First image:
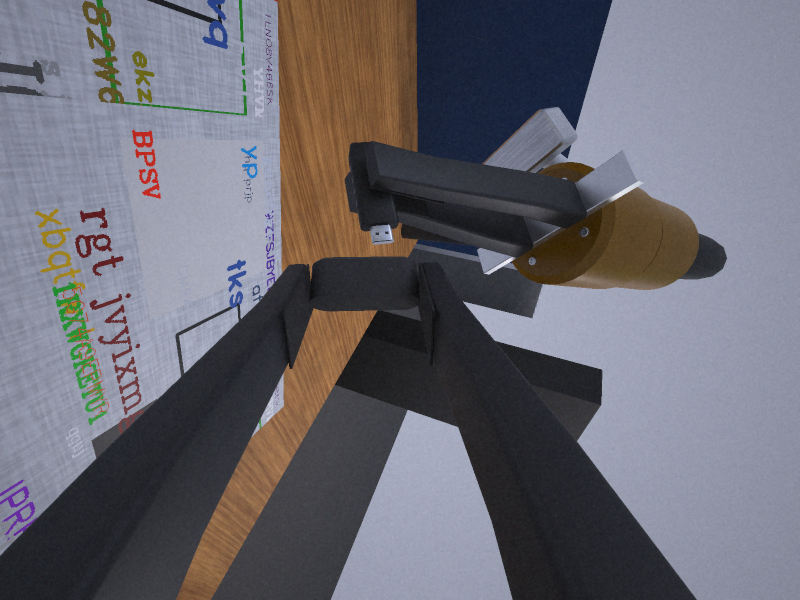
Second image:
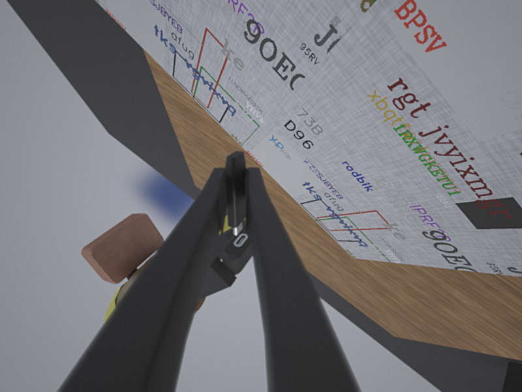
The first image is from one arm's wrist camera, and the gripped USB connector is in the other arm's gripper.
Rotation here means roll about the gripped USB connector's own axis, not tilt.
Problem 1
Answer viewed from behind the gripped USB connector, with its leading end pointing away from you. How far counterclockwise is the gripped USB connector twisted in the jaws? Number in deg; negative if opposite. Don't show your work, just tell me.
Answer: -24.0
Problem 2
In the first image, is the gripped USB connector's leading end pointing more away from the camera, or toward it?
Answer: toward
